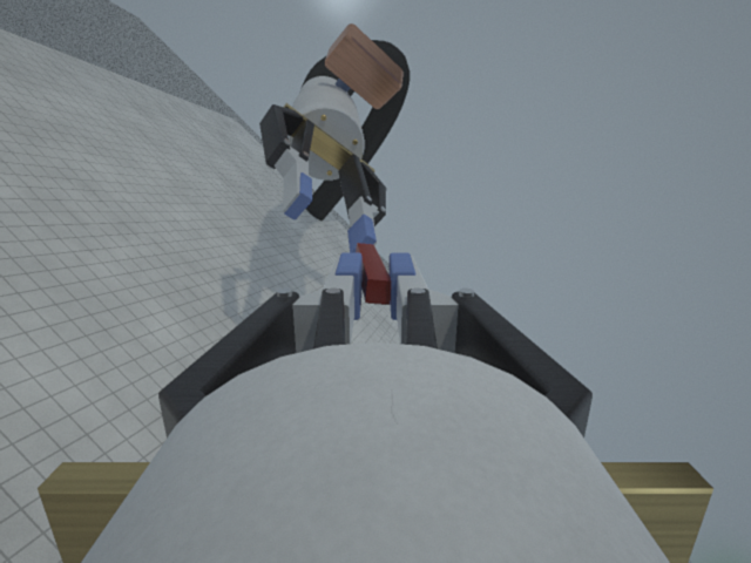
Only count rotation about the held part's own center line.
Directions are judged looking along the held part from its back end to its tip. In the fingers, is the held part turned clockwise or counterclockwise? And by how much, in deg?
7° clockwise
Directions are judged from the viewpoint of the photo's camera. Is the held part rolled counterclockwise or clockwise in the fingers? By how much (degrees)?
7° clockwise
